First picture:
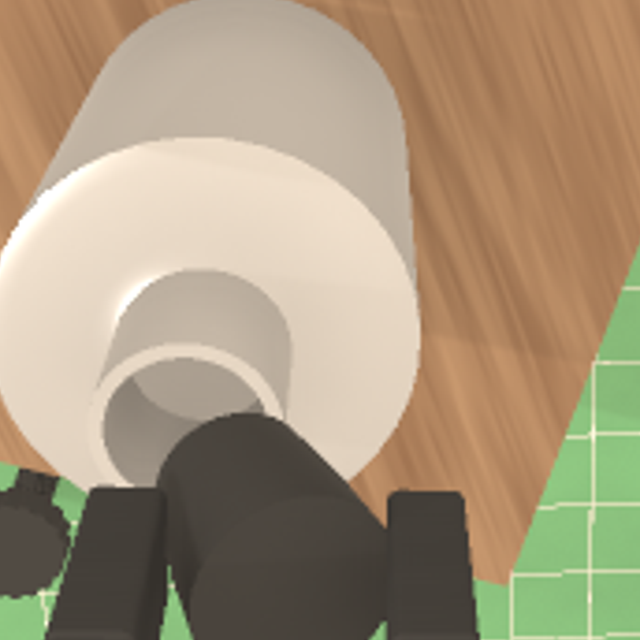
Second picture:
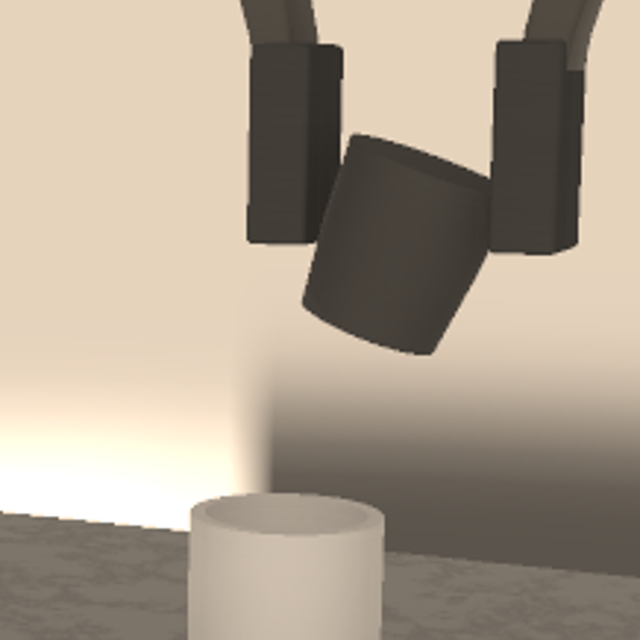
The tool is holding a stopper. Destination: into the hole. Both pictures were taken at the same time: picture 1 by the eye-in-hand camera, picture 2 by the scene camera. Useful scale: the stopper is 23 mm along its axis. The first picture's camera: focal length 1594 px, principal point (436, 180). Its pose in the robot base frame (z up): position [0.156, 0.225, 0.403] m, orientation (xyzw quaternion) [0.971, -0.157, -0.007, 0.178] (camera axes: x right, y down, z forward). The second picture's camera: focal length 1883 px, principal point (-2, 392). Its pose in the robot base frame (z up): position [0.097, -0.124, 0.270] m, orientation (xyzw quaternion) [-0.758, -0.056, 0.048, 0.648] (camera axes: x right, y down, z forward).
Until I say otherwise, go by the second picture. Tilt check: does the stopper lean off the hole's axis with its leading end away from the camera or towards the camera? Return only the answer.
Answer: Away
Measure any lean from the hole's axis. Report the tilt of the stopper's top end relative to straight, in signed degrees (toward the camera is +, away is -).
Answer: +6°
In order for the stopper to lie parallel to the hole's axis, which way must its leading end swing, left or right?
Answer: Right
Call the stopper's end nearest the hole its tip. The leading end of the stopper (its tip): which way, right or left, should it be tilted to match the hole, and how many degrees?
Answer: Right, 20°
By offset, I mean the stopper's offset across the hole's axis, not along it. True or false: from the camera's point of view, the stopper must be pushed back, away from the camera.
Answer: False
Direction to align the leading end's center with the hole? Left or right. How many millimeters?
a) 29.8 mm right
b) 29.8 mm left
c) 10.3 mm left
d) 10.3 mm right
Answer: c
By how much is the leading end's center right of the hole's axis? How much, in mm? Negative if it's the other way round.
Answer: 10.3
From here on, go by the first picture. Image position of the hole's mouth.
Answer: (186, 432)
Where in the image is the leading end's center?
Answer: (233, 485)
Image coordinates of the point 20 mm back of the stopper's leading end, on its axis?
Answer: (286, 576)
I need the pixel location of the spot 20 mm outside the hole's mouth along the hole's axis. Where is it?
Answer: (169, 513)
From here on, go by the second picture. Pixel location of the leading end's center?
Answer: (367, 325)
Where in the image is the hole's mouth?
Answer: (286, 513)
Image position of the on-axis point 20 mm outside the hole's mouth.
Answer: (289, 368)
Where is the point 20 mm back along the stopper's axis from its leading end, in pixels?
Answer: (423, 188)
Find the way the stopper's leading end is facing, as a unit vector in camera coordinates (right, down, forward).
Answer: [-0.31, 0.90, 0.30]
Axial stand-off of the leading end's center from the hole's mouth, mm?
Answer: 25.6 mm
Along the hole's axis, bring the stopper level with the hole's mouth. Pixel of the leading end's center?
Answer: (362, 509)
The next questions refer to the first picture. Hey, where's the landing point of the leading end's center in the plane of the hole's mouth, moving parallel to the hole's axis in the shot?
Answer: (248, 383)
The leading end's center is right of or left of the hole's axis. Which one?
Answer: Right
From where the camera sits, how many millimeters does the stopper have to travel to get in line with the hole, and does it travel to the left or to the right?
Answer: 7.0 mm, to the left
